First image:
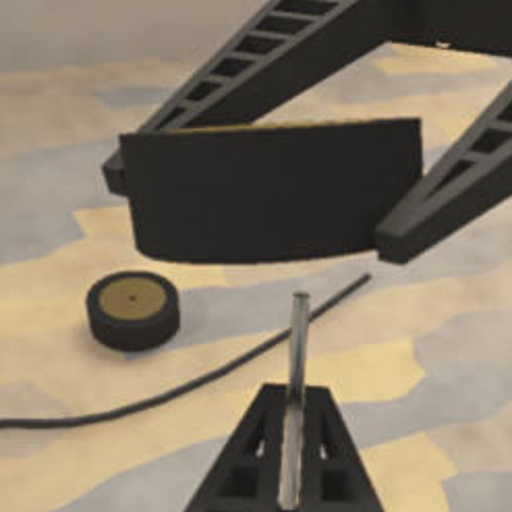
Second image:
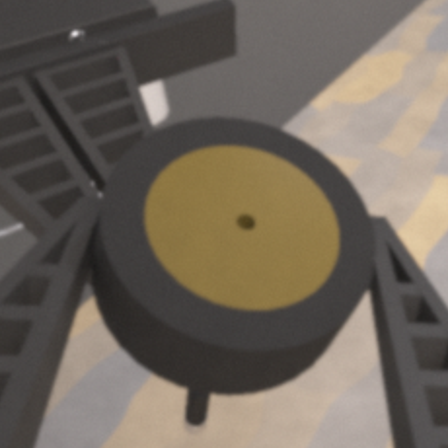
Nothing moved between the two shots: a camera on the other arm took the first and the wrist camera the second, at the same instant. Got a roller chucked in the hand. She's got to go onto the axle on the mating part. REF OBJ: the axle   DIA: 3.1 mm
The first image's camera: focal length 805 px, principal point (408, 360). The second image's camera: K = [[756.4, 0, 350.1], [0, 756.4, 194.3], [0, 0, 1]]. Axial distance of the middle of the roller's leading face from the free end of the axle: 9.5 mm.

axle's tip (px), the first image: (302, 293)
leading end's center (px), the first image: (284, 238)
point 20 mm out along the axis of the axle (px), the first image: (309, 176)
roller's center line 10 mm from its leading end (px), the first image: (278, 177)
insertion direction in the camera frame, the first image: [-0.10, 0.95, 0.30]
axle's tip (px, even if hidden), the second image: (208, 313)
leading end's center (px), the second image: (223, 276)
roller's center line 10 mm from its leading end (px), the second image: (235, 248)
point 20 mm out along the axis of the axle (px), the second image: (214, 264)
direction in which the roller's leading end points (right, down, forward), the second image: [-0.33, 0.59, 0.74]
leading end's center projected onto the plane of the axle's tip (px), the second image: (220, 298)
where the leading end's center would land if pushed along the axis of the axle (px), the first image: (281, 294)

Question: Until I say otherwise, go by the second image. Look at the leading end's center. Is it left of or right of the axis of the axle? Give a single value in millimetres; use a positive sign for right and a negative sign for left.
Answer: 1.9

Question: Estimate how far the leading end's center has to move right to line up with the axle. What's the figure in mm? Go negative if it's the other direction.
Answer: -1.9

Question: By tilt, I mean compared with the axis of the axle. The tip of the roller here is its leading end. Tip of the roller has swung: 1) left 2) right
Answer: 1

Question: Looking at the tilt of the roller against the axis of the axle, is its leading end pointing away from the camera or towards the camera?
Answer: towards

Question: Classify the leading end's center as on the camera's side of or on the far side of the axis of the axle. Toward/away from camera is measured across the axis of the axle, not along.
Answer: far side

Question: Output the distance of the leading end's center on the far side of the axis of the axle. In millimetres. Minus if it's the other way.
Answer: 3.4
